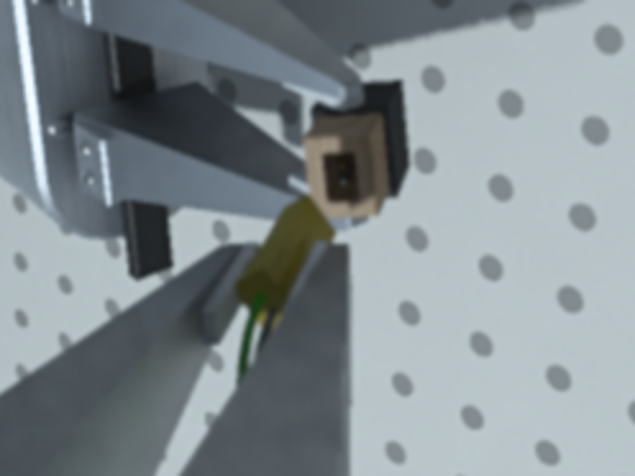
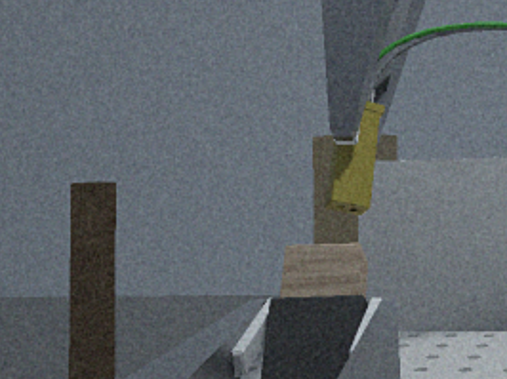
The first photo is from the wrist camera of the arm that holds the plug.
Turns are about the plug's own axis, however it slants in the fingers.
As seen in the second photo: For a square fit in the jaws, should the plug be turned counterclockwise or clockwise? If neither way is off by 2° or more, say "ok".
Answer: counterclockwise

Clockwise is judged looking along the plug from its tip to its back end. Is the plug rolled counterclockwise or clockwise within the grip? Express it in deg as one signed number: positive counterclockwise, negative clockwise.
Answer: -32

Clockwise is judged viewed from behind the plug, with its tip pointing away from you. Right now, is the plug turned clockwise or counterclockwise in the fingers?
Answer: counterclockwise

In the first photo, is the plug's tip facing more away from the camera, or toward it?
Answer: away

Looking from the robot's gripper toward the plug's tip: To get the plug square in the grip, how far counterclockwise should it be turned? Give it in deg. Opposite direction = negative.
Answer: -32
